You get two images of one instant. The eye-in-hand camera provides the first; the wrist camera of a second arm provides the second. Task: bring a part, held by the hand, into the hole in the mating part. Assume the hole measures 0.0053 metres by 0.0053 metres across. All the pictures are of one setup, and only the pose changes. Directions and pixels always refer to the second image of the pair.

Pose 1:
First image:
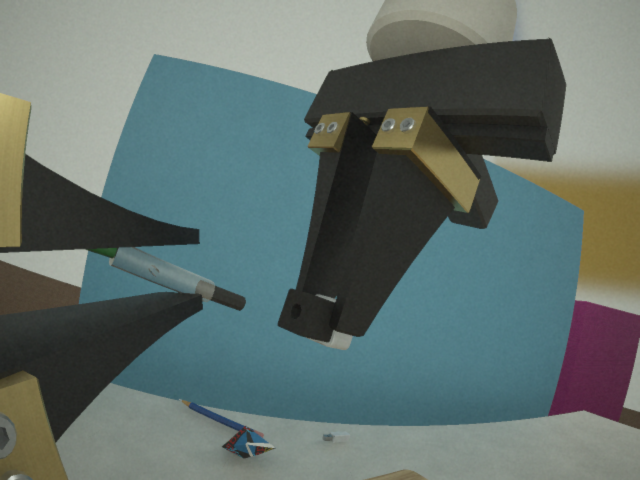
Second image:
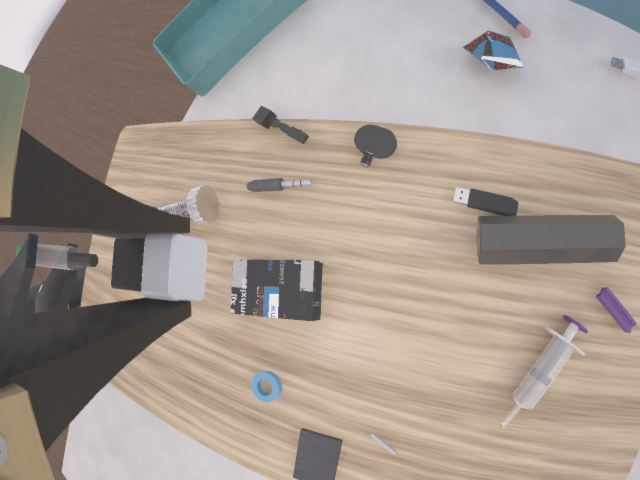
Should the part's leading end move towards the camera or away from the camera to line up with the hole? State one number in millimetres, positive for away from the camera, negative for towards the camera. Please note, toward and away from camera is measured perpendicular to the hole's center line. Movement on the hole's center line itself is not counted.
-3.1
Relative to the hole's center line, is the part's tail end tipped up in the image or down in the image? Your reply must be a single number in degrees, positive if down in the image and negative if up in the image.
-1
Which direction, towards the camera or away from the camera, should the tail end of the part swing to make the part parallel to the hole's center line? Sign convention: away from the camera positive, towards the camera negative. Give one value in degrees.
2
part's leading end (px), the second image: x=94, y=260
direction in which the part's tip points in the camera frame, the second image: [0.98, 0.03, -0.20]
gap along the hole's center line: 21.5 mm

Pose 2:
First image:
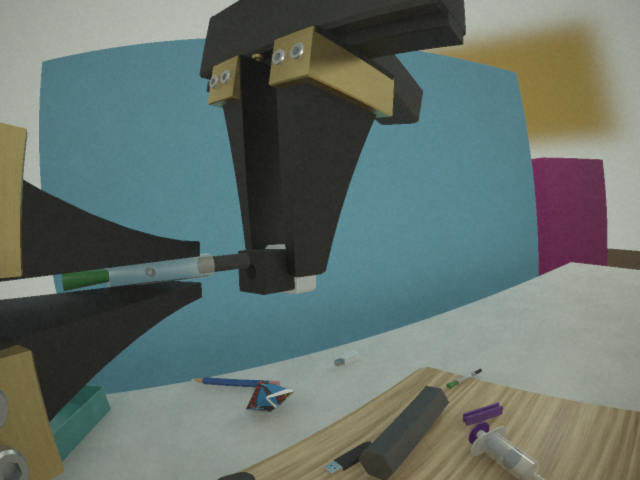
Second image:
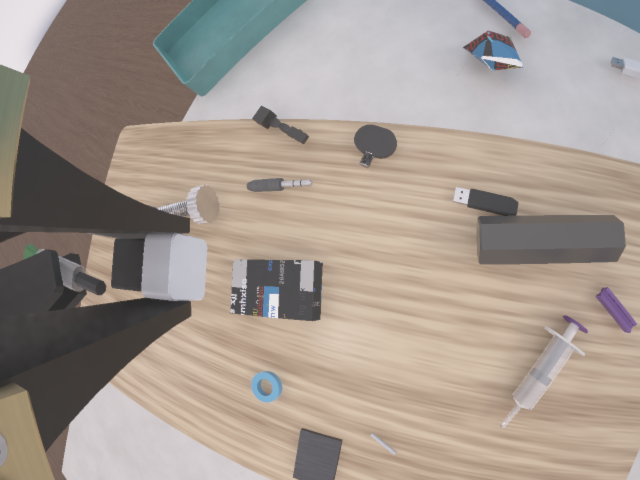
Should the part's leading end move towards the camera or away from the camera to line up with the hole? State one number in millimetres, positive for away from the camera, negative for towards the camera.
4.7
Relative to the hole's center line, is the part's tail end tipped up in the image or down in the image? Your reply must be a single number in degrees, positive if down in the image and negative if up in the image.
-10
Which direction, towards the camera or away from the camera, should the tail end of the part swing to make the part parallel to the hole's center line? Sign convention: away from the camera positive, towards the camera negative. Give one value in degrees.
-3
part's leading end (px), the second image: x=100, y=288
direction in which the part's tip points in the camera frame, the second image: [0.94, 0.16, -0.30]
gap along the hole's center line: 7.8 mm

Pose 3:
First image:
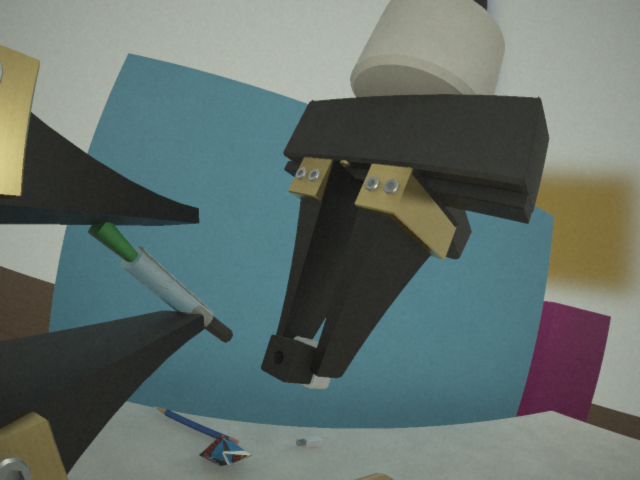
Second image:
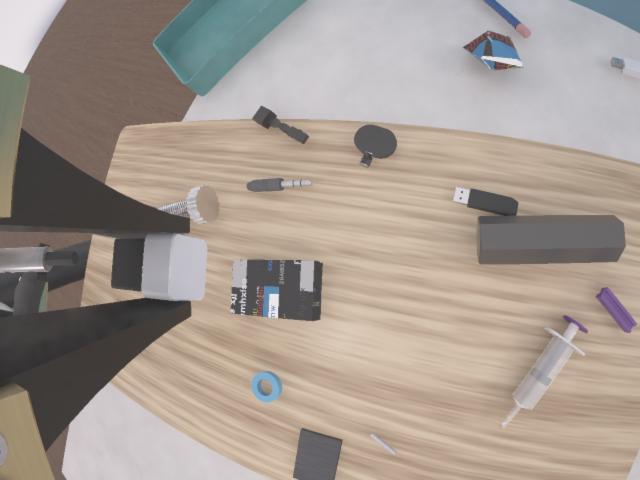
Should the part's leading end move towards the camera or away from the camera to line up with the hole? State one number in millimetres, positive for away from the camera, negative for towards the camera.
3.7
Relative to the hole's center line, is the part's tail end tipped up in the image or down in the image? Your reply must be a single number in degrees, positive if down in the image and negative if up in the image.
4
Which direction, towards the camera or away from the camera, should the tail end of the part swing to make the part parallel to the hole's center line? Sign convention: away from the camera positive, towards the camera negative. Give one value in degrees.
19
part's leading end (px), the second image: x=75, y=258
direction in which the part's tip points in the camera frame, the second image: [0.99, -0.04, 0.11]
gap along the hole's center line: 24.6 mm

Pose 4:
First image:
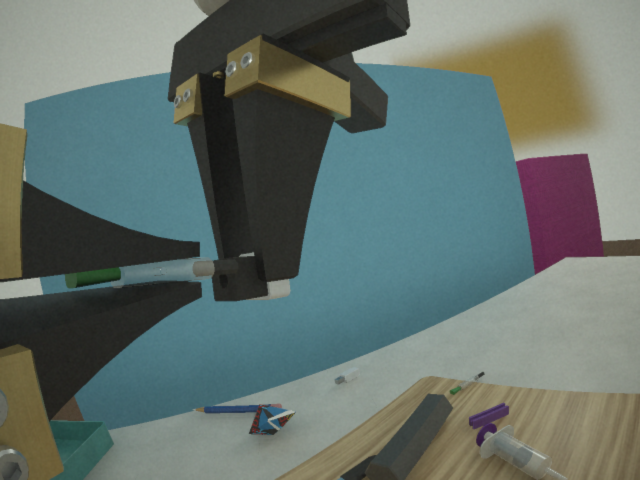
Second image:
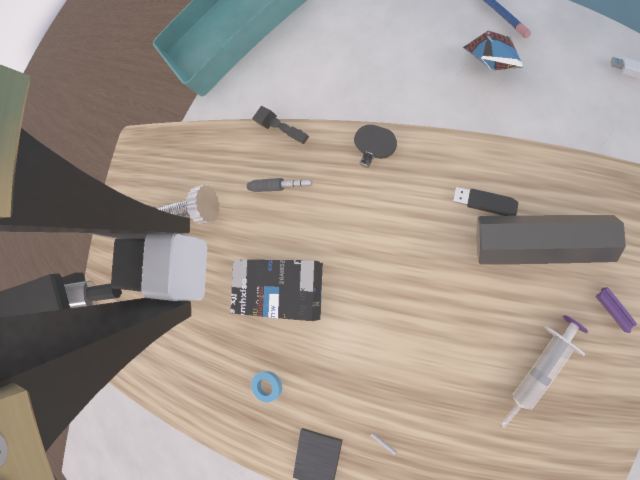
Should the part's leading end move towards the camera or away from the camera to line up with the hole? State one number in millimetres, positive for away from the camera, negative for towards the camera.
4.3
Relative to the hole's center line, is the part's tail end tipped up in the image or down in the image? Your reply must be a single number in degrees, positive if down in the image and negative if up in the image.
10
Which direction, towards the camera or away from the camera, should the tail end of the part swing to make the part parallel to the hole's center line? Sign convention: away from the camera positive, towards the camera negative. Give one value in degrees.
1
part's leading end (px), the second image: x=116, y=290
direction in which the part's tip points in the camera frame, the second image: [0.97, -0.17, -0.19]
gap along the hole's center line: 0.5 mm

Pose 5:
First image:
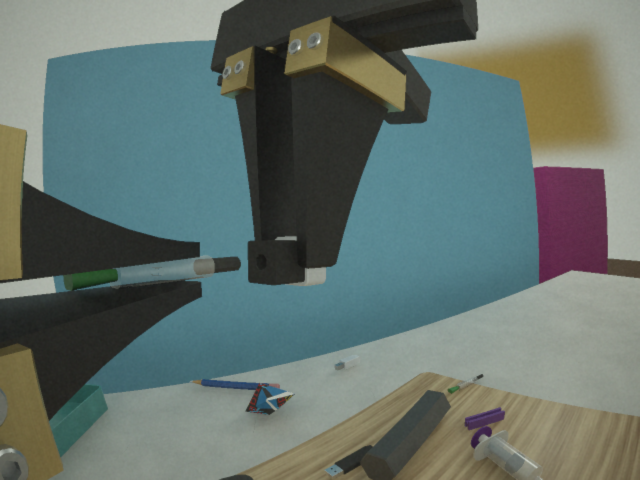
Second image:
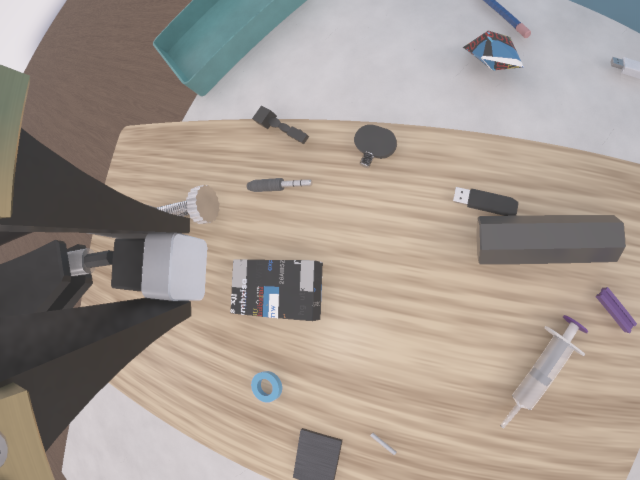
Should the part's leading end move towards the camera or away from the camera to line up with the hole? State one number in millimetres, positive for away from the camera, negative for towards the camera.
-0.2
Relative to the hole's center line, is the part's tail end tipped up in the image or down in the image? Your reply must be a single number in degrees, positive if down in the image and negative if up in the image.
7
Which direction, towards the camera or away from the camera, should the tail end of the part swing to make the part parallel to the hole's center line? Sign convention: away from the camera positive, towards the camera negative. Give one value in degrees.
-1
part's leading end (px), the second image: x=111, y=257
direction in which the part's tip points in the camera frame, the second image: [0.96, -0.13, -0.24]
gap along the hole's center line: 8.8 mm
